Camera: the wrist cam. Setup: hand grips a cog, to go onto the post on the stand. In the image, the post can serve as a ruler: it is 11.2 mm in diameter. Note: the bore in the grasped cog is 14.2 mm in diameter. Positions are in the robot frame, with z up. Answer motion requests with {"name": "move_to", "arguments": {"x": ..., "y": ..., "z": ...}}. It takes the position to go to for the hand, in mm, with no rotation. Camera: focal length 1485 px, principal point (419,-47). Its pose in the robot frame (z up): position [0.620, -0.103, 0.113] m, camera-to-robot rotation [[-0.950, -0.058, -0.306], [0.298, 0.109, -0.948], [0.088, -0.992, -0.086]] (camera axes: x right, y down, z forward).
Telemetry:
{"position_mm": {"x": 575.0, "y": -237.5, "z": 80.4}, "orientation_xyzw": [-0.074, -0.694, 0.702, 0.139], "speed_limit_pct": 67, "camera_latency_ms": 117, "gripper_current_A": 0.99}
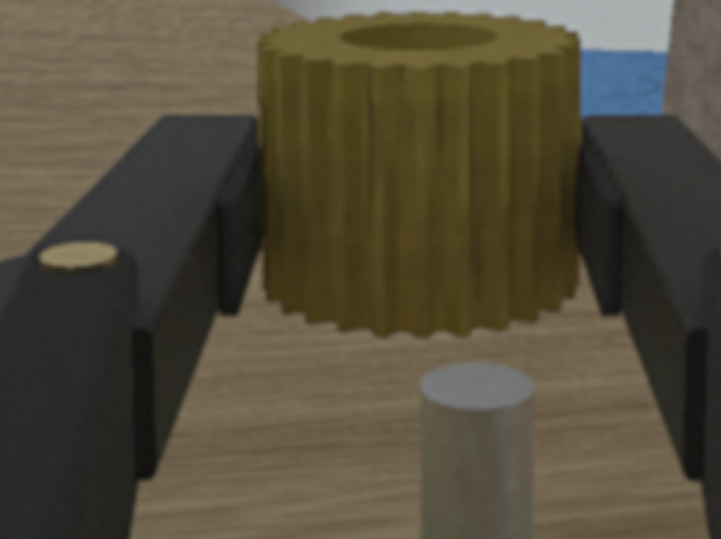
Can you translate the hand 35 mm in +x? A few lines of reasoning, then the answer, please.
Now at {"x": 575.0, "y": -237.5, "z": 80.4}
Move by {"x": 35.0, "y": 0.0, "z": 0.0}
x: 575.0 + 35.0 = 610.0
y: -237.5 + 0.0 = -237.5
z: 80.4 + 0.0 = 80.4
So: {"name": "move_to", "arguments": {"x": 610.0, "y": -237.5, "z": 80.4}}
